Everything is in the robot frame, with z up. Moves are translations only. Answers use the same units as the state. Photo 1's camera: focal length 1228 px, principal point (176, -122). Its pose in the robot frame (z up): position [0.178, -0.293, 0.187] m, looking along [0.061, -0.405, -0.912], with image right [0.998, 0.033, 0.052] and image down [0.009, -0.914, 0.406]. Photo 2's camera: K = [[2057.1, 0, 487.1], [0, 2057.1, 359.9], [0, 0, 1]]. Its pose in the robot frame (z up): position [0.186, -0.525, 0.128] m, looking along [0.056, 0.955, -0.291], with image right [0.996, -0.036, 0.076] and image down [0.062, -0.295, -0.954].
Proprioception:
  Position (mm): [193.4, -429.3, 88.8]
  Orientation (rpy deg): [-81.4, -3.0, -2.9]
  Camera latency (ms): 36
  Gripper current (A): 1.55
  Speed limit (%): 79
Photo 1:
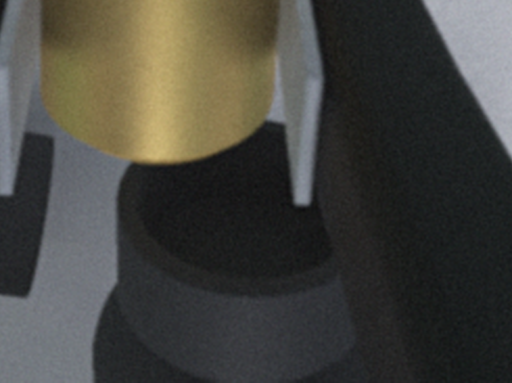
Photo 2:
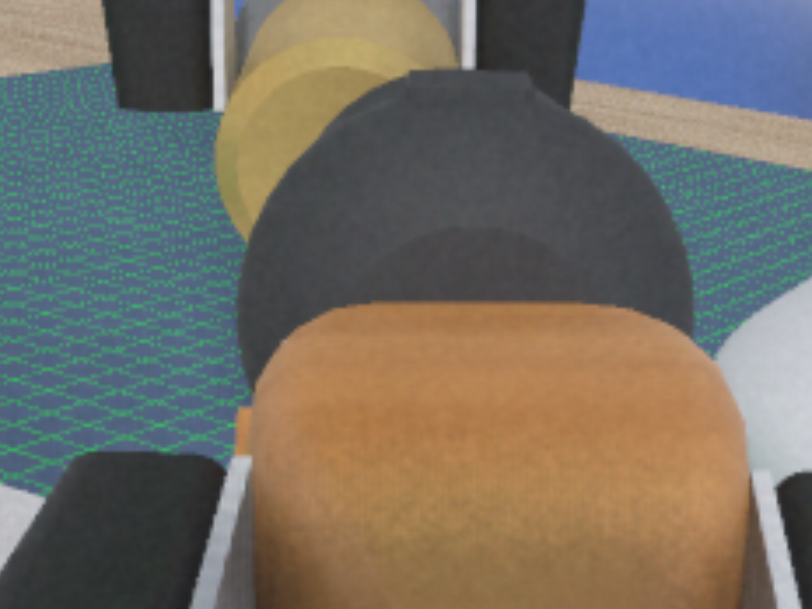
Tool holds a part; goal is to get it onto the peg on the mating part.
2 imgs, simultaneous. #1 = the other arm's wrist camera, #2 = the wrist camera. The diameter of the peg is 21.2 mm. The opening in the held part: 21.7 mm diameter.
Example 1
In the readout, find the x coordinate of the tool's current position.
193.4 mm

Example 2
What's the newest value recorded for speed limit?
79%

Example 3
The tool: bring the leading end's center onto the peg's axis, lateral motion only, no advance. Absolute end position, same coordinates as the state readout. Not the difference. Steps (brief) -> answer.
Now at [193.4, -429.3, 88.8]
Move by [-9.3, 0.0, 1.3]
x: 193.4 - 9.3 = 184.1
y: -429.3 + 0.0 = -429.3
z: 88.8 + 1.3 = 90.1
=> [184.1, -429.3, 90.1]
